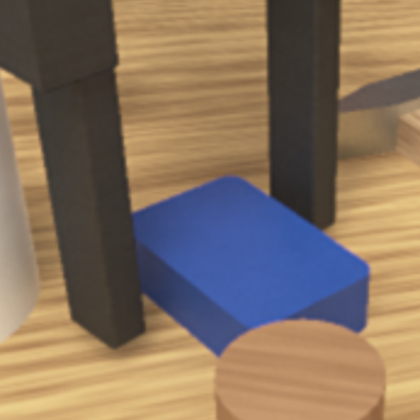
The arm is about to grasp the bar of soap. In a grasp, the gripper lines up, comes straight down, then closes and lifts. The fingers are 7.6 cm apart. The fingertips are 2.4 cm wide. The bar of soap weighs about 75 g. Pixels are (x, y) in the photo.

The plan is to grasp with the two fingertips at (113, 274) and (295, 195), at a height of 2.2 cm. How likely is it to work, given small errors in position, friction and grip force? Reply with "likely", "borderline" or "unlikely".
borderline
